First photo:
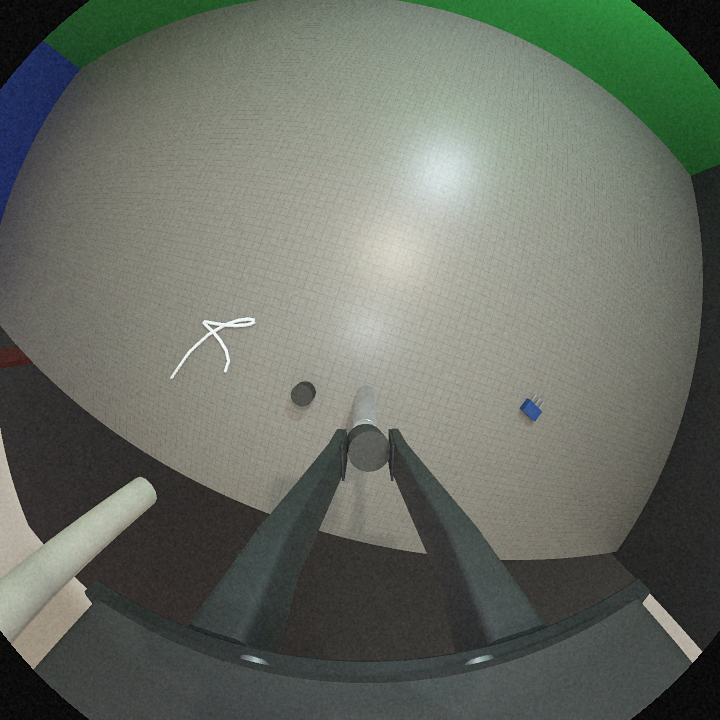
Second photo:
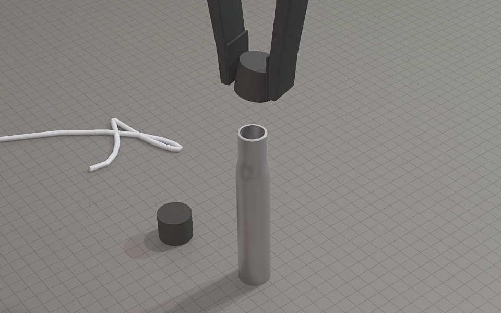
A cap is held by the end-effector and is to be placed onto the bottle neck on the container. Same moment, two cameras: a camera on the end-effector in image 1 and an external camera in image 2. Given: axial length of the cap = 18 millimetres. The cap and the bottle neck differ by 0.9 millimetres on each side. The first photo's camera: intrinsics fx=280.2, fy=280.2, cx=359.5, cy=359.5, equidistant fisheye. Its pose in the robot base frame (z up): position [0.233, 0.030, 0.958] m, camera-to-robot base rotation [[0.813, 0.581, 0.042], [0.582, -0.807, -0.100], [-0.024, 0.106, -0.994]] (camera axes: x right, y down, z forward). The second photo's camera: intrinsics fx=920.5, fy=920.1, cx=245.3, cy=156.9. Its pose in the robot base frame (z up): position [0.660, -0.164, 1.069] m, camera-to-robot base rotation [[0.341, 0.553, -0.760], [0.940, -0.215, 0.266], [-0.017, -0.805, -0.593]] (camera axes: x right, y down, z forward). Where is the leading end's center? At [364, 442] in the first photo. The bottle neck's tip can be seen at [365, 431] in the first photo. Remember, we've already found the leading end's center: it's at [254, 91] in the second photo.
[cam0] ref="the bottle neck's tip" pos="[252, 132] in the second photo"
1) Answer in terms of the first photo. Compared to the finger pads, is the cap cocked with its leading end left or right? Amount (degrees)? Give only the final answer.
9° left
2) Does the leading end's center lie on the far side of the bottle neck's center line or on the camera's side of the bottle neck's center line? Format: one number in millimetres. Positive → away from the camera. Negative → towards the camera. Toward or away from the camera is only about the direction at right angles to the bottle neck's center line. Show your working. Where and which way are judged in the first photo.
The first photo: leading end at [364, 442], bottle neck at [365, 431]
The second photo: leading end at [254, 91], bottle neck at [252, 132]
Let g be the gap along the axis, d the offset away from the first photo's camera, and s the offset to the right in the first photo
s ≈ 0.0 mm
In the first photo it looks 6.5 mm out along the axis: 0.35 g + 0.94 d = 6.5
In the second photo it looks 21.7 mm out along the axis: 0.82 g - 0.47 d - 0.33 s = 21.7
Solving: g = 25.1 mm, d = -2.4 mm
Answer: -2.4
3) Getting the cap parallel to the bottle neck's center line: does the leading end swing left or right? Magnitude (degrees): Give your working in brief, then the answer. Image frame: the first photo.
Leading end at [364, 442]
10 mm back along its center line: [367, 447]
If it were straight, that would be at [364, 449]
The difference has a component of 2.7 px right
At about 1.84 px/mm, that's 2.7 / 1.84 = 1.5 mm
Its tail end leans asin(1.5 / 10) = 9° that way, so its leading end points left
Answer: 9° right
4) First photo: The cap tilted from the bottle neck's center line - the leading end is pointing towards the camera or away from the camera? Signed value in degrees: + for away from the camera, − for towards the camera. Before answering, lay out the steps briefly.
Leading end at [364, 442]
10 mm back along its center line: [367, 447]
If it were straight, that would be at [364, 449]
The difference has a component of 2.0 px towards the camera
At about 1.65 px/mm, that's 2.0 / 1.65 = 1.2 mm
Its tail end leans asin(1.2 / 10) = 7° that way, so its leading end points away from the camera
Answer: 7
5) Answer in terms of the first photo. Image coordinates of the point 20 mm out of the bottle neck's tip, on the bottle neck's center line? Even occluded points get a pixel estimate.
[364, 442]
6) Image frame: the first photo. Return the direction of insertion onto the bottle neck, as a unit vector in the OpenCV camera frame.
[0.02, -0.11, 0.99]
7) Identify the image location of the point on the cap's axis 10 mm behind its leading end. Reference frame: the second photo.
[257, 75]
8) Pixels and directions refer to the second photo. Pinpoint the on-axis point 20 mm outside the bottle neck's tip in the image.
[251, 101]
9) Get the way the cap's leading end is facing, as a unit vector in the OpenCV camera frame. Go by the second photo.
[-0.17, 0.80, 0.57]
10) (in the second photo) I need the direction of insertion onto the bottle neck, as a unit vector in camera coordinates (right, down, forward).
[0.02, 0.81, 0.59]
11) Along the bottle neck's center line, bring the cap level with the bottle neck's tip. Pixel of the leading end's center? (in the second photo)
[254, 130]
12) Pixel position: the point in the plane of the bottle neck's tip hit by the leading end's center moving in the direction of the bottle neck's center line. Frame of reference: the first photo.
[365, 427]
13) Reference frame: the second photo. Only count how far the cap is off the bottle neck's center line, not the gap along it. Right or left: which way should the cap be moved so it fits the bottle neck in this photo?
left
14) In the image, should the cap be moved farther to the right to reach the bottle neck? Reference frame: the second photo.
No
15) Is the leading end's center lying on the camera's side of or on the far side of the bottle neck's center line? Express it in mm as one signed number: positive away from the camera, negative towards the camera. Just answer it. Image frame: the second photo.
2.0
